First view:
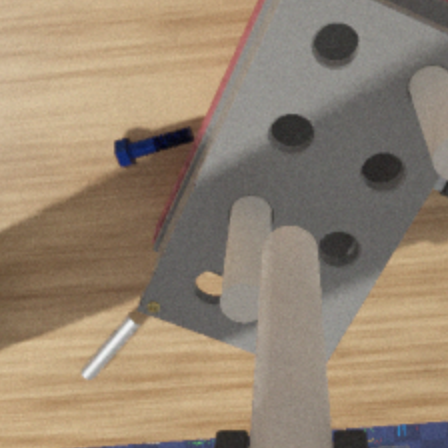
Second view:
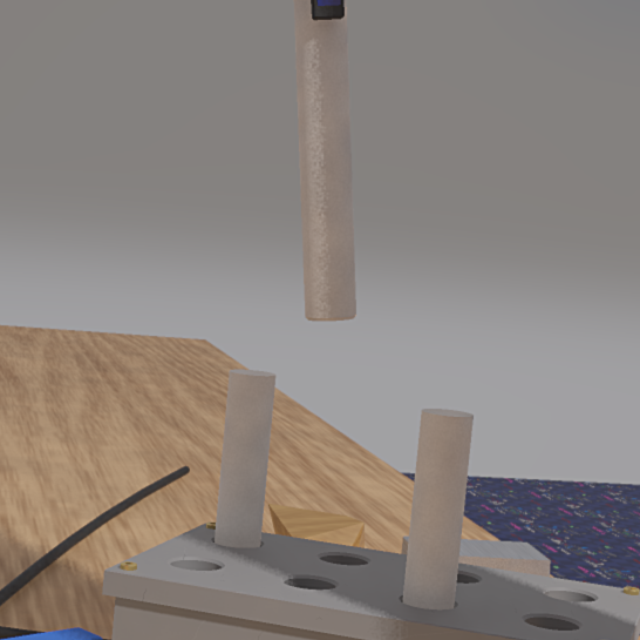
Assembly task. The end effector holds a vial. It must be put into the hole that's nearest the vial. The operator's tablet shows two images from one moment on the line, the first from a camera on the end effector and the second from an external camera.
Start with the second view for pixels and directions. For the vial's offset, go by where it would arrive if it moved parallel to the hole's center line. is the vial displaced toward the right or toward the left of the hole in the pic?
toward the left
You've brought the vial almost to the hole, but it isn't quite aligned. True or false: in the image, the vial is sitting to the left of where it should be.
True
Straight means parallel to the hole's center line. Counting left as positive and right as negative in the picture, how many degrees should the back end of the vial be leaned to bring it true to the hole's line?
-7°
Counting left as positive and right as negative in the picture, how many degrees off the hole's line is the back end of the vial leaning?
7°
